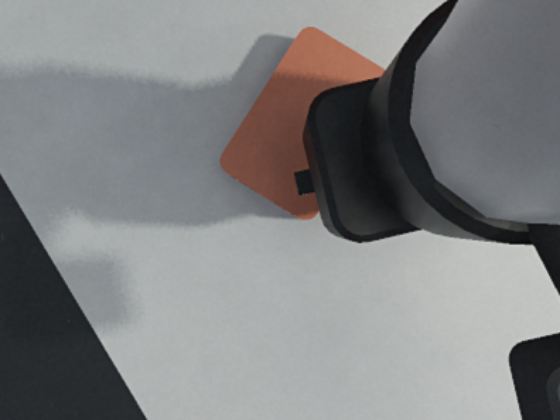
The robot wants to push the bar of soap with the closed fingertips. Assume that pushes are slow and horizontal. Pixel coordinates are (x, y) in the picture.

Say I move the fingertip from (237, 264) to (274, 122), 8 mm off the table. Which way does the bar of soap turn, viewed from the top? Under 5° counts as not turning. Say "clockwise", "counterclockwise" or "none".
clockwise
